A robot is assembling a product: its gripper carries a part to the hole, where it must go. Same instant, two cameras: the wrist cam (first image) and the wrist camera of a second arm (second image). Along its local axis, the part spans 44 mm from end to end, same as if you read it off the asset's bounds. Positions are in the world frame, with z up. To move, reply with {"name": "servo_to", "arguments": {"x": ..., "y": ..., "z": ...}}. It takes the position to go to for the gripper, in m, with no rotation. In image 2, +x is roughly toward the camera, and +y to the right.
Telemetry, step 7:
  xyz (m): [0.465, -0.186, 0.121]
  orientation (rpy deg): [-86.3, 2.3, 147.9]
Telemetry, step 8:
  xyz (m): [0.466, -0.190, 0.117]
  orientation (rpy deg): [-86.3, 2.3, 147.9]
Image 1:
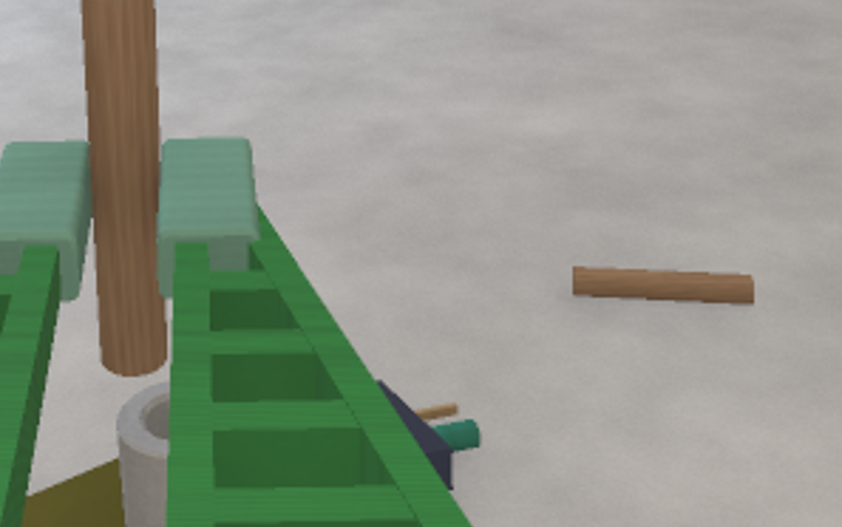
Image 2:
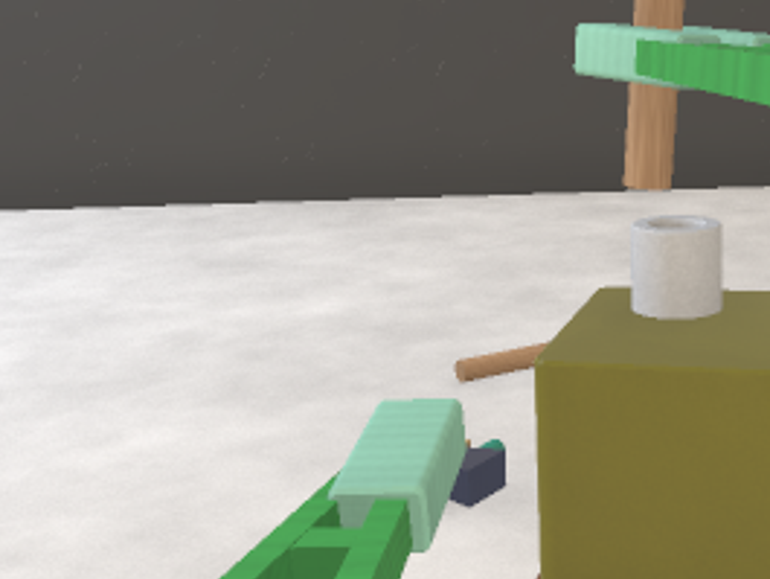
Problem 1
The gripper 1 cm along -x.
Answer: {"name": "servo_to", "arguments": {"x": 0.456, "y": -0.190, "z": 0.117}}
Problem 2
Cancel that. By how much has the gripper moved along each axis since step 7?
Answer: [0.001, -0.004, -0.004]
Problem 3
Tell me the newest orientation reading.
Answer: [-86.3, 2.3, 147.9]
